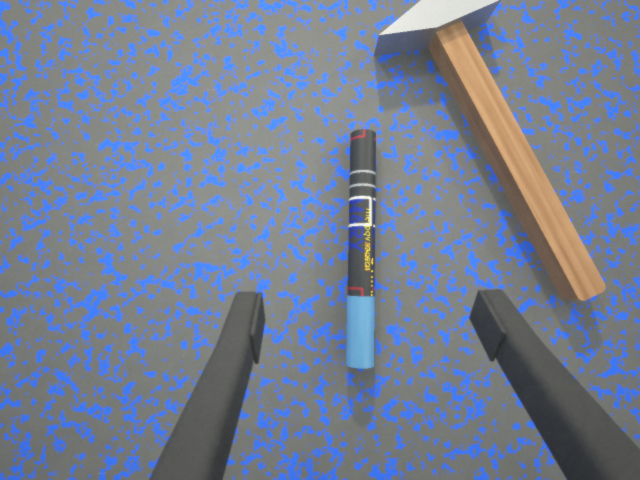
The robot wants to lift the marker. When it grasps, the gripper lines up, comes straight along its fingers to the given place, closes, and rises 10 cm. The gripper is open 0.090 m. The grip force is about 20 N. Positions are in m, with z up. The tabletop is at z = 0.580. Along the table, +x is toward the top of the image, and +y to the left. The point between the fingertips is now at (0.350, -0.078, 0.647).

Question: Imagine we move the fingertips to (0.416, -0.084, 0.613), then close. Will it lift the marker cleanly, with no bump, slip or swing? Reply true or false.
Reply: false

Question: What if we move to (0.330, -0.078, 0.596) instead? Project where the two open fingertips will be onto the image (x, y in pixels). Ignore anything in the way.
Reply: (276, 333) and (435, 331)

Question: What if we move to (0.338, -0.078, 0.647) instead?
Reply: (263, 333) and (474, 331)

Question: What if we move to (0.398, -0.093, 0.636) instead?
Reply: (300, 200) and (488, 199)

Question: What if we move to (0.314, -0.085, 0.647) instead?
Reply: (279, 391) and (493, 389)

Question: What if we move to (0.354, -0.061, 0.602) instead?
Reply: (244, 291) and (406, 289)

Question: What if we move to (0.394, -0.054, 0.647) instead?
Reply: (210, 203) and (413, 202)

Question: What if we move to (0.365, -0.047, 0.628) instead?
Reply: (204, 269) and (389, 268)
